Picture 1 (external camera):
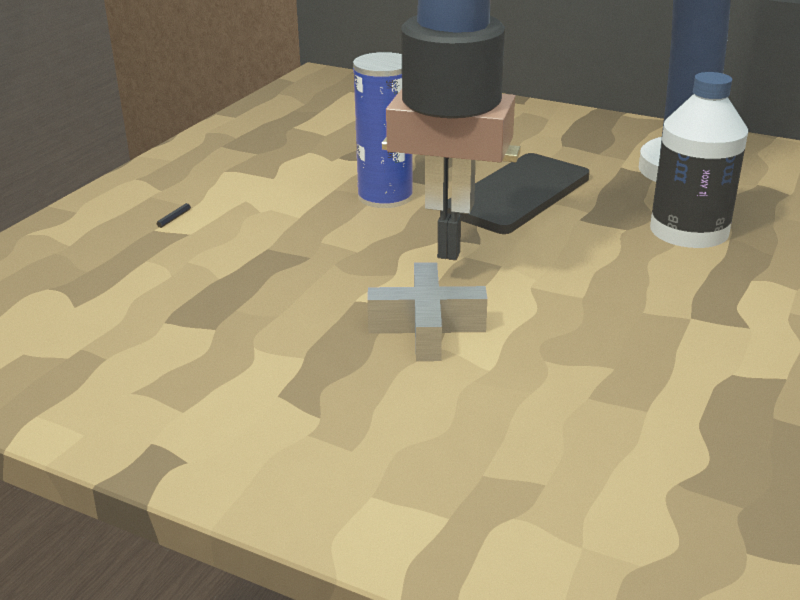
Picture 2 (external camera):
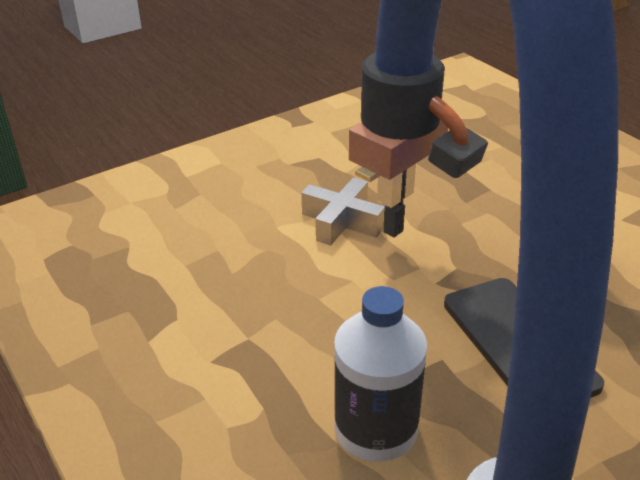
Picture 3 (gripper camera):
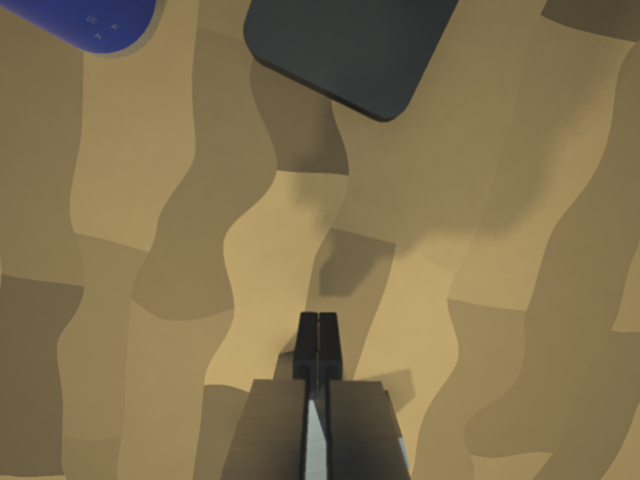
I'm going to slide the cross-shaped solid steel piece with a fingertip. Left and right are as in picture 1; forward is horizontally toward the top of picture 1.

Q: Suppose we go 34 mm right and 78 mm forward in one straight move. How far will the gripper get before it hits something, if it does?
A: All the way
